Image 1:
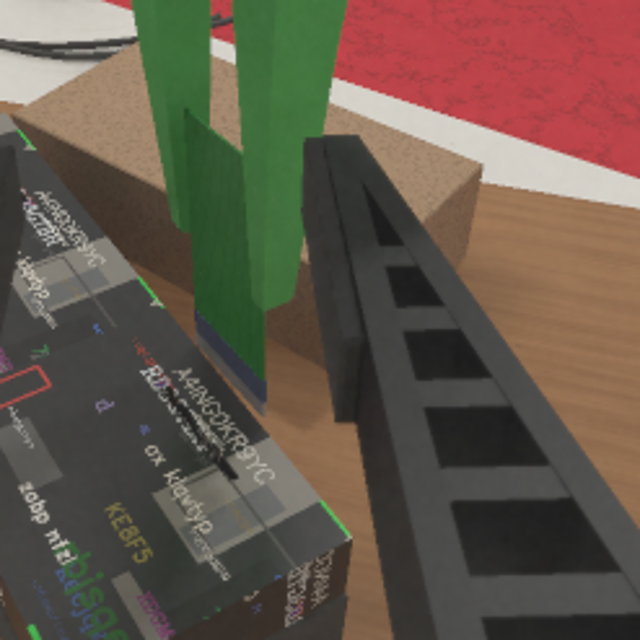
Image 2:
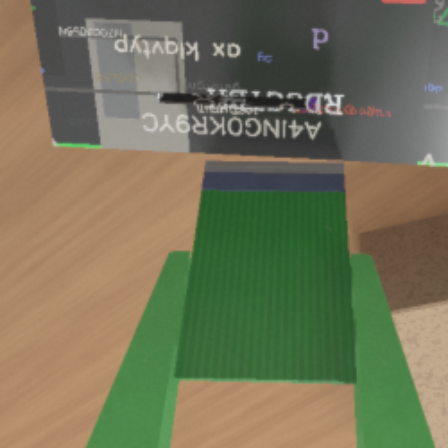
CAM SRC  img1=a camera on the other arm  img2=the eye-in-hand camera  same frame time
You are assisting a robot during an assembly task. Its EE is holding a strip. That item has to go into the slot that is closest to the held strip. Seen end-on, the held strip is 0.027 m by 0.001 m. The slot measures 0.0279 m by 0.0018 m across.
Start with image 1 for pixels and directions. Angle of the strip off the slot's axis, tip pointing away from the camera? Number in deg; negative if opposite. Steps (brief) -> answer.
If it were straight, the strip would be seen about 43° from end-on
It's seen about 46° from end-on
Its rear end leans 46 - 43 = 3° further from the camera, so its tip points nearer to the camera
=> -3
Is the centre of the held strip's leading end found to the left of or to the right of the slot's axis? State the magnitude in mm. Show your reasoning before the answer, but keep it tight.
Tip at [229, 378], slot at [198, 431]
Gap along the axis ≈ 1.1 mm
Pushed straight in, it lands at [229, 381]
Its miss has a component of 32.0 px to the right
Scale that way ≈ 4.78 px/mm
Offset = 32.0 / 4.78 = 6.7 mm
=> 6.7 mm right
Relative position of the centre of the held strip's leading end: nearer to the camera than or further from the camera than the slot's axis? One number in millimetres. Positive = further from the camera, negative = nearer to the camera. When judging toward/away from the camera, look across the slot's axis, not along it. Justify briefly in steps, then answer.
Image 1: tip at [229, 378], slot at [198, 431]
Image 2: tip at [274, 163], slot at [232, 100]
Let g be the gap along the axis, d the offset away from image 1's camera, and s the offset to the right in image 1
s ≈ 6.7 mm
In image 1 it looks 11.0 mm out along the axis: 0.64 g + 0.77 d - 0.02 s = 11.0
In image 2 it looks 11.2 mm across the axis (right is positive): 0.96 d - 0.28 s = 11.2
Solving: g = 1.0 mm, d = 13.6 mm
=> 13.6
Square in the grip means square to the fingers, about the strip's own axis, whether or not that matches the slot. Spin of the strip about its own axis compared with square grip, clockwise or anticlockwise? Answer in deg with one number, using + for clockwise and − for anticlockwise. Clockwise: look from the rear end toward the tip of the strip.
0
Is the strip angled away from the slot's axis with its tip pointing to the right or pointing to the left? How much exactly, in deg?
2 degrees right
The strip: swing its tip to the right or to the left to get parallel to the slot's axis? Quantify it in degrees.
2 degrees left
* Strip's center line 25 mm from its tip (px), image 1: [227, 286]
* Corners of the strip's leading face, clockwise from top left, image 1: [196, 344], [200, 342], [266, 415], [262, 417]
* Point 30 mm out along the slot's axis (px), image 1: [196, 326]
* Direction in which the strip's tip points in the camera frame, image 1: [0.04, 0.81, 0.58]
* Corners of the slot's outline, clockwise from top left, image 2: [159, 93], [305, 99], [305, 108], [159, 101]
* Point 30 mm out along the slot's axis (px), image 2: [208, 188]
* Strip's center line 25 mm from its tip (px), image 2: [271, 240]
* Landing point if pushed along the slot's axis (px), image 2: [274, 160]
